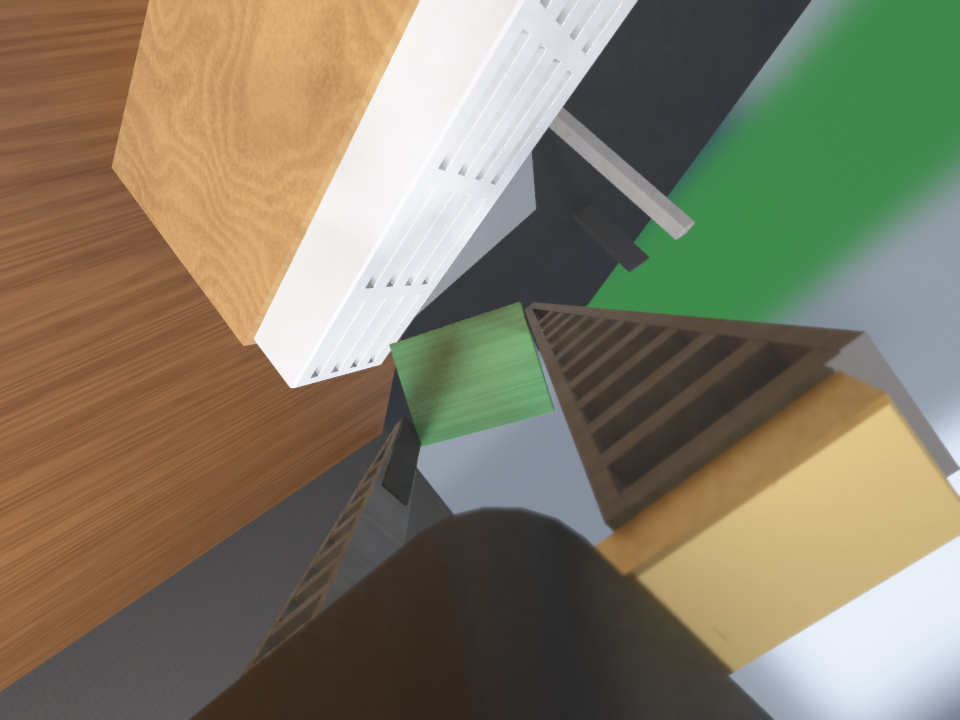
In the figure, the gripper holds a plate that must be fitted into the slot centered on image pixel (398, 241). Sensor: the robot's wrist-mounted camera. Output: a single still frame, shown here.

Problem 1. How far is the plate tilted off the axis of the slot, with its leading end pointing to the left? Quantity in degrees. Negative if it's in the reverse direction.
-25
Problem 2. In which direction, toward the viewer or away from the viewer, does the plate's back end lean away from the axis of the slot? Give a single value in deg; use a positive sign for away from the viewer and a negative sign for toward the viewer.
15
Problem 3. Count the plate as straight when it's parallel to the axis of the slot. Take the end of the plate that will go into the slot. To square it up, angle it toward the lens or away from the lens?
Away from the lens
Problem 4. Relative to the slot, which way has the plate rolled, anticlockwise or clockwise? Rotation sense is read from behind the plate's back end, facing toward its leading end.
clockwise
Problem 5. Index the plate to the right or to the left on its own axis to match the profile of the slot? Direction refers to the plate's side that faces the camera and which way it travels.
left
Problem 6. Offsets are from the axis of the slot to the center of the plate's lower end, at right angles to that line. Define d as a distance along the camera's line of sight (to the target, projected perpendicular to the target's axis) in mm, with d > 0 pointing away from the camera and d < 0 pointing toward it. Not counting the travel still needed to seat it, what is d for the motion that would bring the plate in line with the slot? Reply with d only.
9.9
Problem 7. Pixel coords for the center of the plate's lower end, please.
(453, 323)
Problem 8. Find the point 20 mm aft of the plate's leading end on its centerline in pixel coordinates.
(472, 383)
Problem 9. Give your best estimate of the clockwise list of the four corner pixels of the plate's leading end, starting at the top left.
(388, 344), (519, 301), (521, 301), (393, 343)
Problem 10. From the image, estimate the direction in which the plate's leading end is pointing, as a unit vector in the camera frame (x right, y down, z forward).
[-0.30, -0.95, -0.03]
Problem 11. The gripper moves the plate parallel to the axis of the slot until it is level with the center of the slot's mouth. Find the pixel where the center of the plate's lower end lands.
(377, 239)
